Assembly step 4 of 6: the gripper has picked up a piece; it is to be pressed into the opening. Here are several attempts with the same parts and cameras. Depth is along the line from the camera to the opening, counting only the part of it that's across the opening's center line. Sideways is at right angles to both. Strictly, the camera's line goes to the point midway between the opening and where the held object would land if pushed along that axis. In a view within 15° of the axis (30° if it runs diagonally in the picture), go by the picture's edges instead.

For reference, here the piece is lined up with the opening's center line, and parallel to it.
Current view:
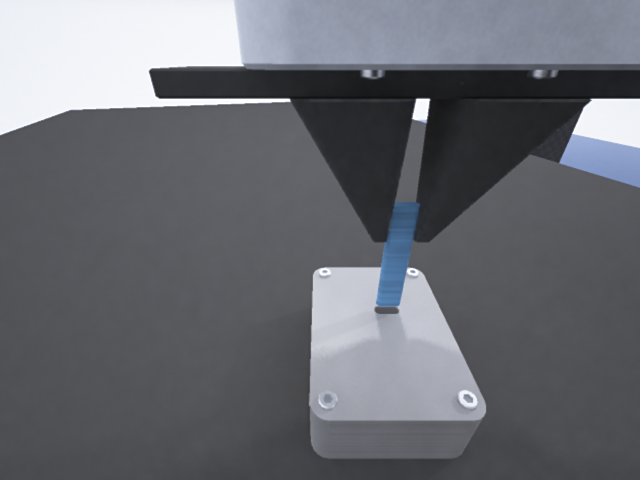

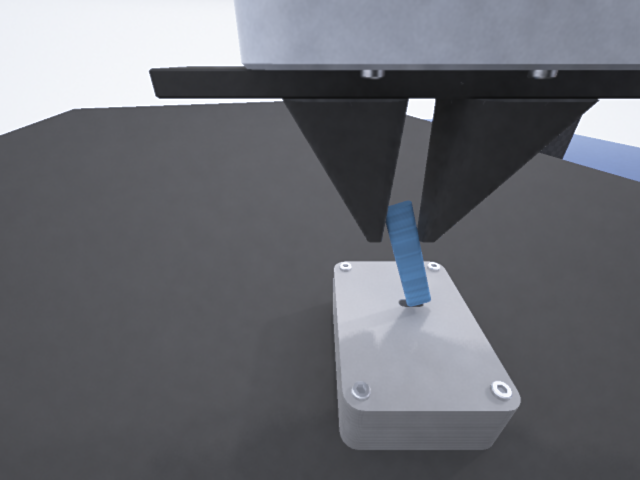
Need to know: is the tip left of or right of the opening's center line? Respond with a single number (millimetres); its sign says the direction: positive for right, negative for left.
2.7
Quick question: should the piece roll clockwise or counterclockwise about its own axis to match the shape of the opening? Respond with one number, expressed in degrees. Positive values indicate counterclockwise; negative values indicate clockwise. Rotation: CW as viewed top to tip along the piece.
0
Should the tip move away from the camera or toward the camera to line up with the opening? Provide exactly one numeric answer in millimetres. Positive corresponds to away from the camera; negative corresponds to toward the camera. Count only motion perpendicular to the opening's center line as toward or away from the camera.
1.0
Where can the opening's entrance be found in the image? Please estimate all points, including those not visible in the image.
[411, 302]

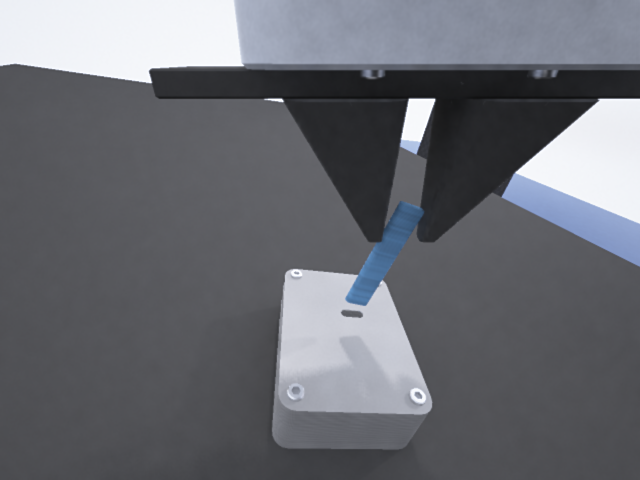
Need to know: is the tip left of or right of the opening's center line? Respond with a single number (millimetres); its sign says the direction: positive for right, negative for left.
0.0
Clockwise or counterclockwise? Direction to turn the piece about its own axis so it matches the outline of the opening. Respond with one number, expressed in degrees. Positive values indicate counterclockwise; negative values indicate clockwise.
-4
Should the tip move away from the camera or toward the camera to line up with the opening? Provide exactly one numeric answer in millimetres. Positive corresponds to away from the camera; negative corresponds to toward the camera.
8.1
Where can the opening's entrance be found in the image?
[352, 313]

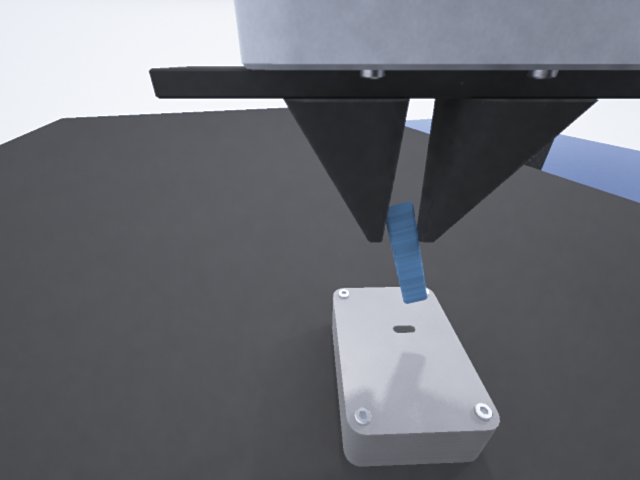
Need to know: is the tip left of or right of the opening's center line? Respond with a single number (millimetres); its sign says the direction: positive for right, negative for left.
1.5
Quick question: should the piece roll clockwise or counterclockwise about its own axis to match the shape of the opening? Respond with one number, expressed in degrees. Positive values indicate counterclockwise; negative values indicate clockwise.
2
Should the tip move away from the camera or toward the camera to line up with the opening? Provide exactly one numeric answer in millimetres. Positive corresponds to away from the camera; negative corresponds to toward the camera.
3.2
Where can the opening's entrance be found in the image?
[404, 328]

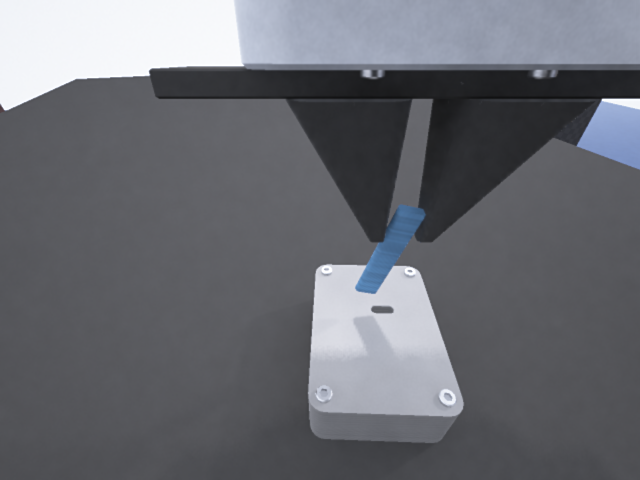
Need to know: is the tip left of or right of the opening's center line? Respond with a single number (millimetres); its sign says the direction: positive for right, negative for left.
-8.3
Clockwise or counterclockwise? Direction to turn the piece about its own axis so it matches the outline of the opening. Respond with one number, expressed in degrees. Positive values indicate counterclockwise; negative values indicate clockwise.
-2
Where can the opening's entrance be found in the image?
[382, 309]

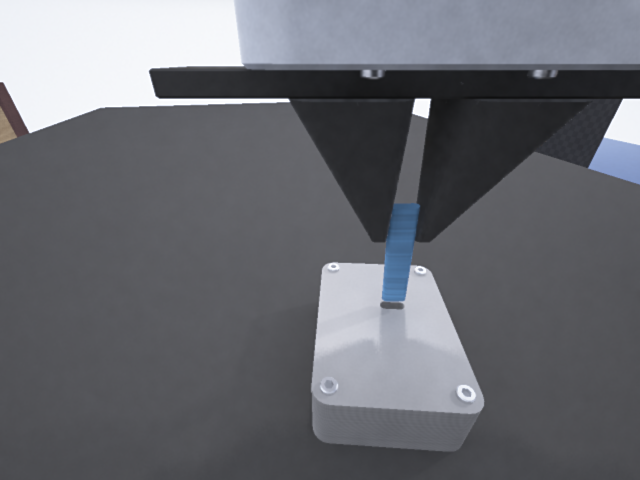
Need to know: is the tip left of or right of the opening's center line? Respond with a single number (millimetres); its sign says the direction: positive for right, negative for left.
0.0
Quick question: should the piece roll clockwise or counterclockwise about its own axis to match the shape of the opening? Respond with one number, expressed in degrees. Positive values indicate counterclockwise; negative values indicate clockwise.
2
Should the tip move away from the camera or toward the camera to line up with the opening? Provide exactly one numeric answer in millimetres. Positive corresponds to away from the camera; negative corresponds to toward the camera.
0.1
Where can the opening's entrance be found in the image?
[392, 305]

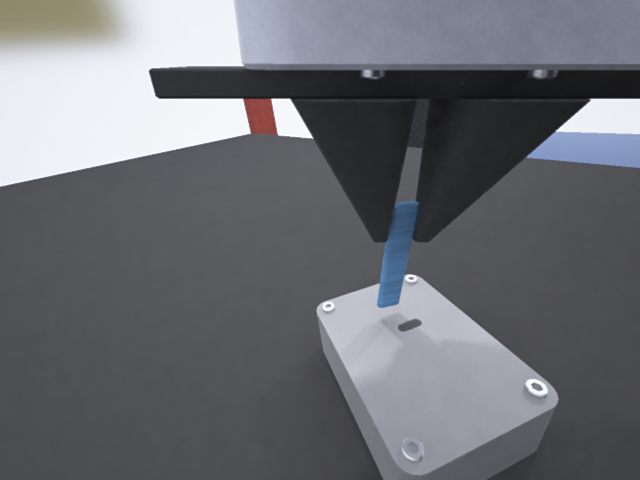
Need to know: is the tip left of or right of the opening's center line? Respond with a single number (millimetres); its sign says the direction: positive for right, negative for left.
-8.5
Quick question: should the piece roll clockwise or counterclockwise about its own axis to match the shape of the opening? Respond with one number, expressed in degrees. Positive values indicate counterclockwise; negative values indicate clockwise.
2
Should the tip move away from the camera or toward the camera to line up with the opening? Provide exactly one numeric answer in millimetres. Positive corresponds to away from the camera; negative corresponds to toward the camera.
-5.3
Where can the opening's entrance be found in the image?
[409, 324]

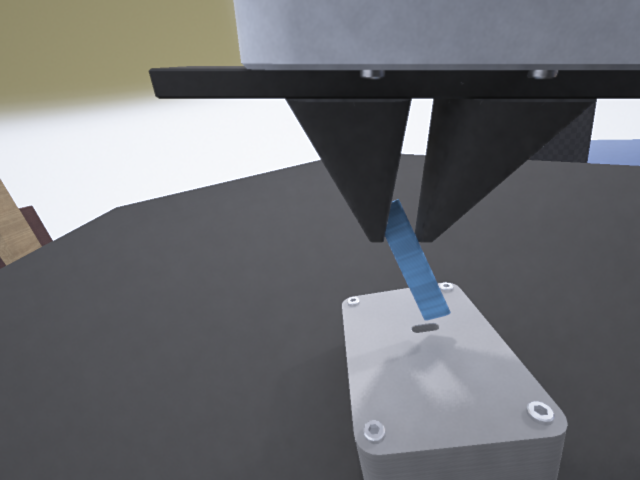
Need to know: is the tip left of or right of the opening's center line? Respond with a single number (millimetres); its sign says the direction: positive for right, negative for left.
4.3
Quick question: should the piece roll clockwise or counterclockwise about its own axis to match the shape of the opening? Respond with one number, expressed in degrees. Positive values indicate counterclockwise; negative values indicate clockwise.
17
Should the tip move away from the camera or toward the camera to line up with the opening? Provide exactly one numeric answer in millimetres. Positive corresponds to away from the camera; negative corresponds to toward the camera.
2.4
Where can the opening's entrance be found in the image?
[425, 327]
